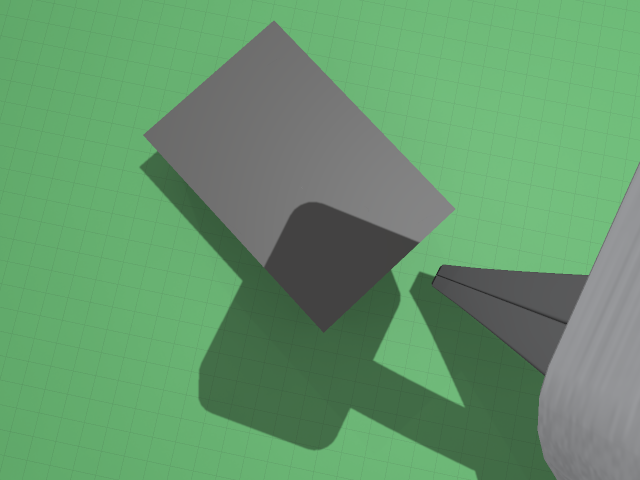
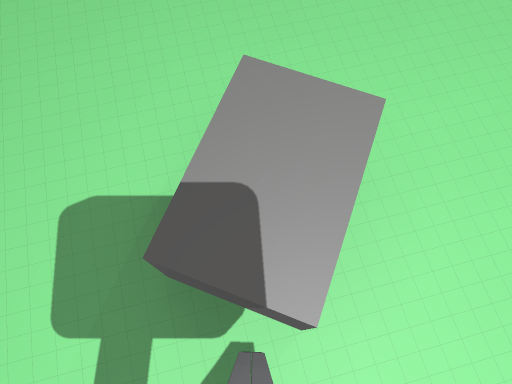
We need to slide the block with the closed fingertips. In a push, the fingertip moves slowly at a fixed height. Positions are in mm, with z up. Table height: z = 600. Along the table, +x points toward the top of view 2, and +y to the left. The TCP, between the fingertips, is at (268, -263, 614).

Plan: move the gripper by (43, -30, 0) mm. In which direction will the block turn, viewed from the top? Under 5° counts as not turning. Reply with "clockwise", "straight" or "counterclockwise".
counterclockwise

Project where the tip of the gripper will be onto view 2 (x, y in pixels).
(328, 240)

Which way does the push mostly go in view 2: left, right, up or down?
up

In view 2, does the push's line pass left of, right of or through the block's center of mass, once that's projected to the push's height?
Right of it

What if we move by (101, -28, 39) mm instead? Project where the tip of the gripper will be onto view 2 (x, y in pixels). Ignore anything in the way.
(334, 48)

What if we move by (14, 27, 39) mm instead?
(147, 310)
